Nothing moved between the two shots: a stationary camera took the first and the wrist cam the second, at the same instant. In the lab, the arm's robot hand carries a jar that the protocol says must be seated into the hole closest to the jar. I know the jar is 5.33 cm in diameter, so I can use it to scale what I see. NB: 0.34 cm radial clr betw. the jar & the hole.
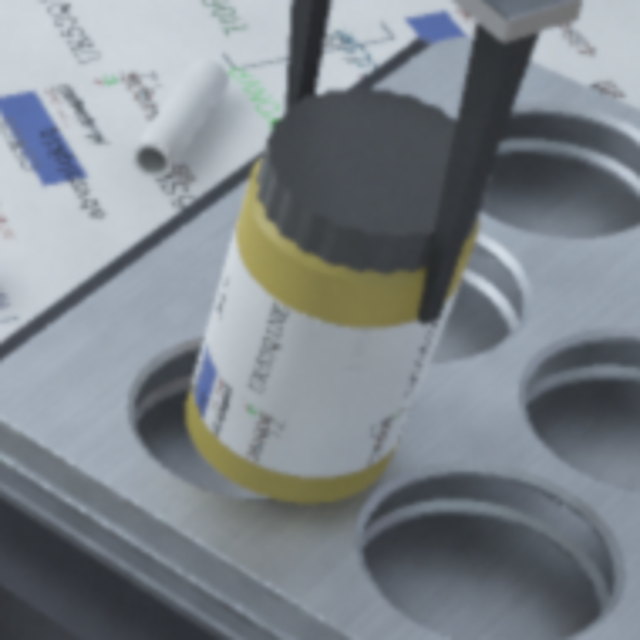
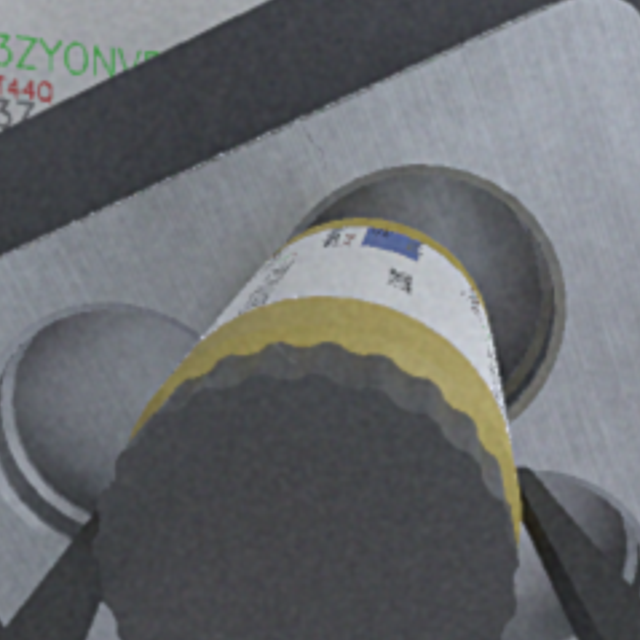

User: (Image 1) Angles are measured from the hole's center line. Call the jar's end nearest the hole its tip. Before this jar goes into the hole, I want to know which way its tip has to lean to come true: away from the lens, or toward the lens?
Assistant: Toward the lens

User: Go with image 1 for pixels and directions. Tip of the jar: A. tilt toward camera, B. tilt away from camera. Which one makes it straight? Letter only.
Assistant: A

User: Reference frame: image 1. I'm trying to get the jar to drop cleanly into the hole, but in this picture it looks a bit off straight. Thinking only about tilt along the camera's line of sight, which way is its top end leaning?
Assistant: Toward the camera

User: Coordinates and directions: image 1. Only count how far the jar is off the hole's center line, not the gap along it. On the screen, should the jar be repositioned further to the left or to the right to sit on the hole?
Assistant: It should be repositioned further to the left.

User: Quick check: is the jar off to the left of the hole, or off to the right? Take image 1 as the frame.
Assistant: It's off to the right.

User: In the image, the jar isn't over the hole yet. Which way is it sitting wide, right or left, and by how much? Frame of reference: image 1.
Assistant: Right, 10.2 mm

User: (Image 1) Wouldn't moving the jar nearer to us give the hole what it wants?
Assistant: No

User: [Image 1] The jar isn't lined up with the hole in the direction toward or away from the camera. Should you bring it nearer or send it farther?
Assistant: Farther

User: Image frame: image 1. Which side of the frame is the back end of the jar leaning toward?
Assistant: Right
